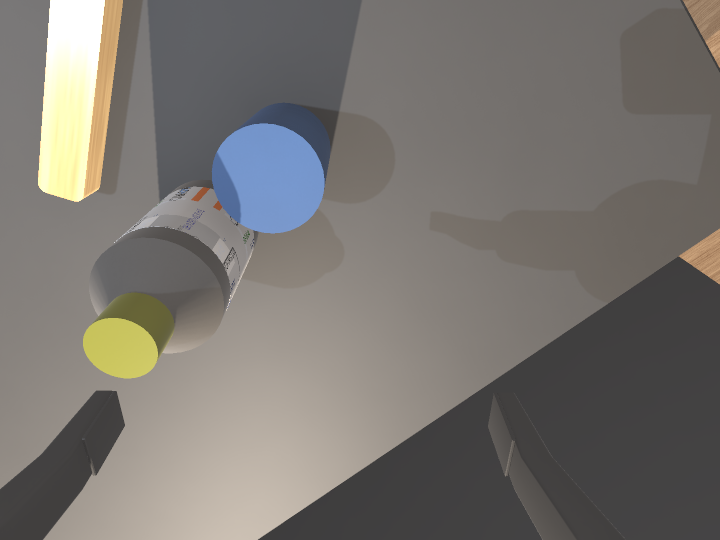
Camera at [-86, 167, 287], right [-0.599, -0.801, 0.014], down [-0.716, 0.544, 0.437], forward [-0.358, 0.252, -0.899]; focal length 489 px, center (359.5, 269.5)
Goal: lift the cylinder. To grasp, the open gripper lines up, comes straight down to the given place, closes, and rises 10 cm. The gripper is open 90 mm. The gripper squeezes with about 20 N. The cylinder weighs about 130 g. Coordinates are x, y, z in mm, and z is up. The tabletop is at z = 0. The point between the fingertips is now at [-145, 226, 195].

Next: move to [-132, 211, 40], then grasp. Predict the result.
A finger hits the cylinder on the way in.
